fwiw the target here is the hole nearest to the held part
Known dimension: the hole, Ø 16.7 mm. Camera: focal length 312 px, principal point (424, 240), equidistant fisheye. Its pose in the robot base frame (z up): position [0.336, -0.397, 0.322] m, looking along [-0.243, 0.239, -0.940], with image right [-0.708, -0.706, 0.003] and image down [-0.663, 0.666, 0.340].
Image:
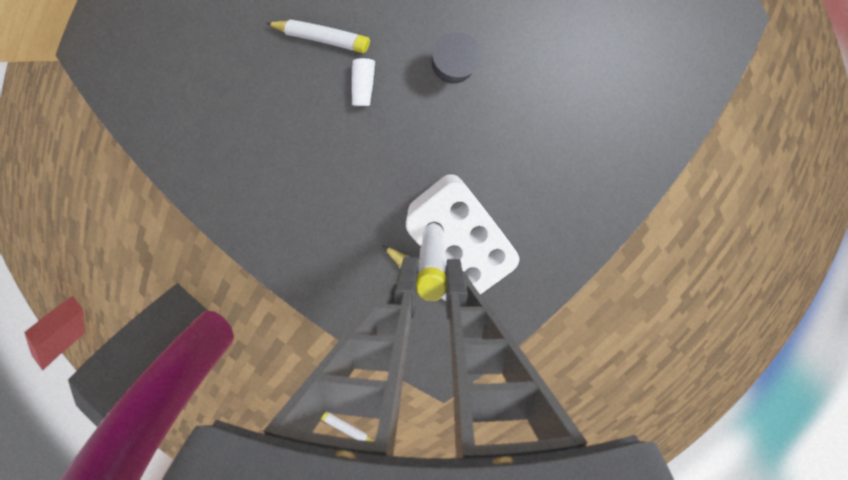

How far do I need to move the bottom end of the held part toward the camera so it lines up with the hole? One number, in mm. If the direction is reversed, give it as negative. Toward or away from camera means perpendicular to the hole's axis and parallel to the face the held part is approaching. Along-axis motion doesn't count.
-6.4
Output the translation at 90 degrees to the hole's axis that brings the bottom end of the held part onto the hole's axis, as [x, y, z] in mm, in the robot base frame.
[-5.1, 3.9, 0.0]
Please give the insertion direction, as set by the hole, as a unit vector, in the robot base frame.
[0.00, 0.00, -1.00]
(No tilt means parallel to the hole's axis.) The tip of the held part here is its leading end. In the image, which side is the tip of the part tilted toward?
Right
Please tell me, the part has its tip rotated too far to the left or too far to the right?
Too far to the right.
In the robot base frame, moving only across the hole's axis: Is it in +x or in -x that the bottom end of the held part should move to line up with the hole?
-x
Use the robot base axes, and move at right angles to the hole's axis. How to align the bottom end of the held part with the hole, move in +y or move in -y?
+y
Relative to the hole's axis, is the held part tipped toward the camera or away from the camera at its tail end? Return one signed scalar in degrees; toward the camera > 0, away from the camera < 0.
0
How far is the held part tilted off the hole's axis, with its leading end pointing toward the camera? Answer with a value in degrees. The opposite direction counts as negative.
0
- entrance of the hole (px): (434, 230)
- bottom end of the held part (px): (433, 223)
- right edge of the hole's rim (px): (444, 229)
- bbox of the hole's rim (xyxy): [424, 220, 444, 240]
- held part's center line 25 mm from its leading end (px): (432, 233)
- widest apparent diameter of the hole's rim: 20 px
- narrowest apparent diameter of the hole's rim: 19 px
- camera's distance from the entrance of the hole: 25.7 cm
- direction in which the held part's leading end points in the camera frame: [0.04, -0.34, 0.94]
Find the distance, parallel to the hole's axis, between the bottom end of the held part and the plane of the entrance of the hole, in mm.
Can't tell exactly from this far: about 0 to 13 mm. A closer look would help.
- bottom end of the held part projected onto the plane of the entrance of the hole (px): (433, 223)
